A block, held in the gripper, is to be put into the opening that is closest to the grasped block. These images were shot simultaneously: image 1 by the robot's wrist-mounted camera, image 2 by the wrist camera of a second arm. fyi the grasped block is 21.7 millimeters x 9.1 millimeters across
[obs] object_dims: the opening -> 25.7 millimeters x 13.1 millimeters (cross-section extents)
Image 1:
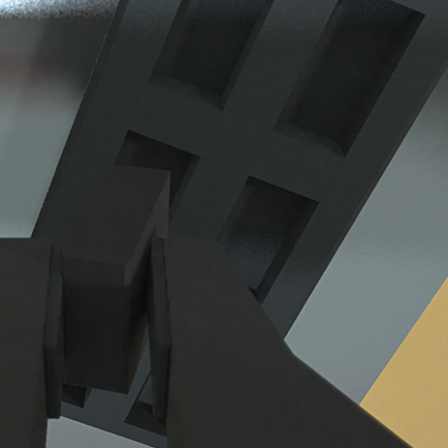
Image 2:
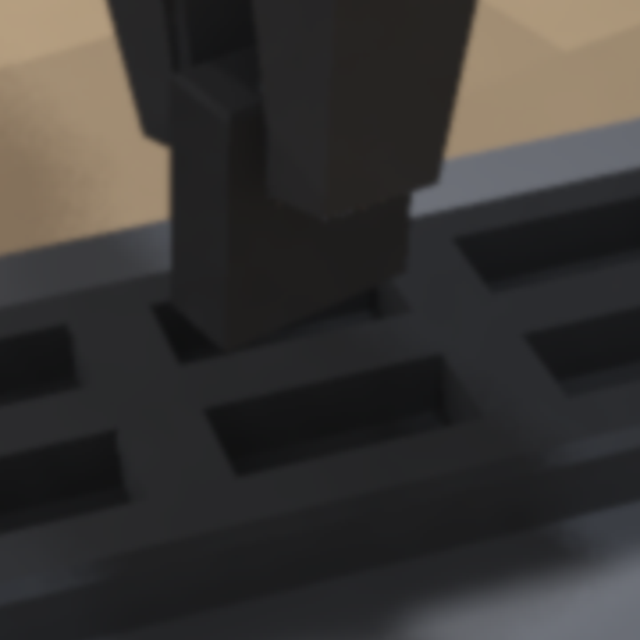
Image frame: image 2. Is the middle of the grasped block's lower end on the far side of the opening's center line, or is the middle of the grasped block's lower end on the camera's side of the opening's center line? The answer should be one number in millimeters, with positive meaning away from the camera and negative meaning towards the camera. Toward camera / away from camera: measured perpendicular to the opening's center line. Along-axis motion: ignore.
-1.3
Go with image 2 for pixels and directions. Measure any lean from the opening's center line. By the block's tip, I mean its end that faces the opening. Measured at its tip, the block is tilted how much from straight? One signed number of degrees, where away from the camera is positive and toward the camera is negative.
+7°
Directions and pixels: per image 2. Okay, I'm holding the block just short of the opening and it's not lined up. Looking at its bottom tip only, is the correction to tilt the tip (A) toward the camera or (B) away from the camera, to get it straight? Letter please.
A
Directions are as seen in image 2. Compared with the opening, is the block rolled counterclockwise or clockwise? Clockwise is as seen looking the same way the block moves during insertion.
counterclockwise
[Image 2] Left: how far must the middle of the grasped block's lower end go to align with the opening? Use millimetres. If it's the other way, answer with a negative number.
-4.1
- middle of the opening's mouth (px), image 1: [137, 206]
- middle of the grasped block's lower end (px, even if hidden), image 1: [139, 228]
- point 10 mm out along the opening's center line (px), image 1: [133, 233]
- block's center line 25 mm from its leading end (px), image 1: [98, 318]
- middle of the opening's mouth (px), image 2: [342, 413]
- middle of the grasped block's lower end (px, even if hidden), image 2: [289, 292]
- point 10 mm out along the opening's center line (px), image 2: [334, 328]
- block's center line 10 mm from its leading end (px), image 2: [292, 208]
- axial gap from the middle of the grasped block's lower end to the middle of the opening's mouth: 15.4 mm
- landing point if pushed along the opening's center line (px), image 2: [302, 424]
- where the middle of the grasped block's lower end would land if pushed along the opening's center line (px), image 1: [144, 185]
